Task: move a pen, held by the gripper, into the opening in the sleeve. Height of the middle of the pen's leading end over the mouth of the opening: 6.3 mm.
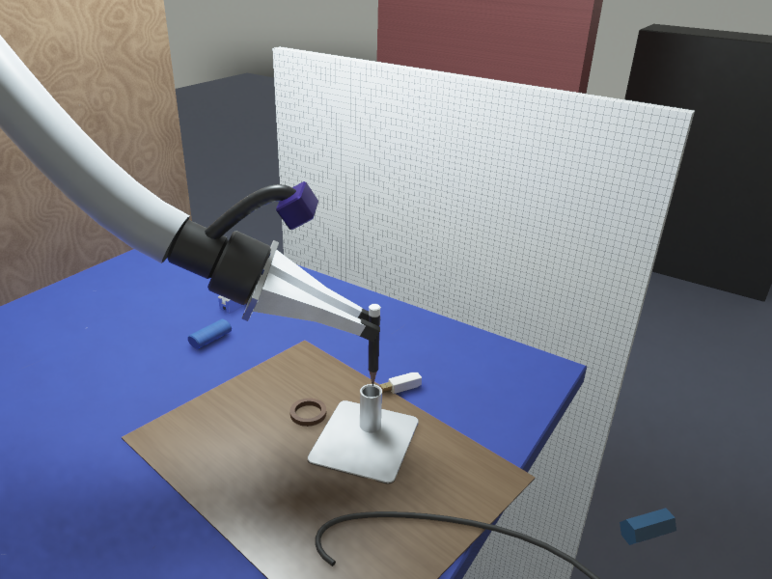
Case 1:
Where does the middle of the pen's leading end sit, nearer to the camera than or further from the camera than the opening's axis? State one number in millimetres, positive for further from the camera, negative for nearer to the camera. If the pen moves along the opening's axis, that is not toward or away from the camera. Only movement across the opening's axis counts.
0.9
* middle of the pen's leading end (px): x=372, y=385
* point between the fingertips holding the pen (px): x=377, y=329
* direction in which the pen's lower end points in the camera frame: [-0.03, 0.87, 0.49]
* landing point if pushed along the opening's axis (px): x=372, y=390
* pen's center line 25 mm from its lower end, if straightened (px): x=373, y=365
